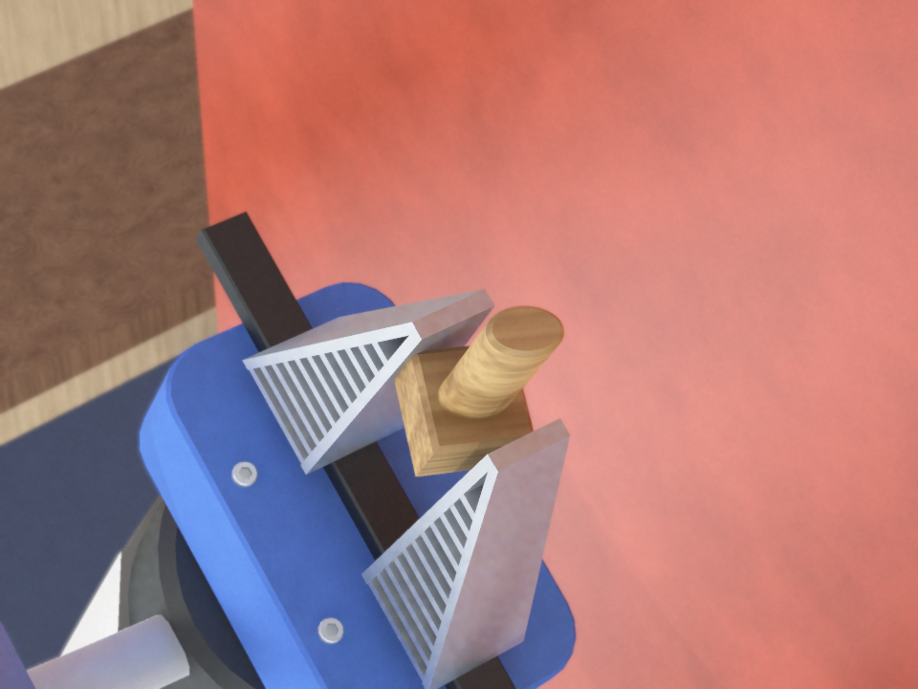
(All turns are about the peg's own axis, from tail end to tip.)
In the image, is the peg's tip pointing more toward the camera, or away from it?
Toward

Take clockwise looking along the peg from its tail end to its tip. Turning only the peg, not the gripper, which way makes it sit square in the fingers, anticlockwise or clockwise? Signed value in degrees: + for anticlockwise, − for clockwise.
-18.5
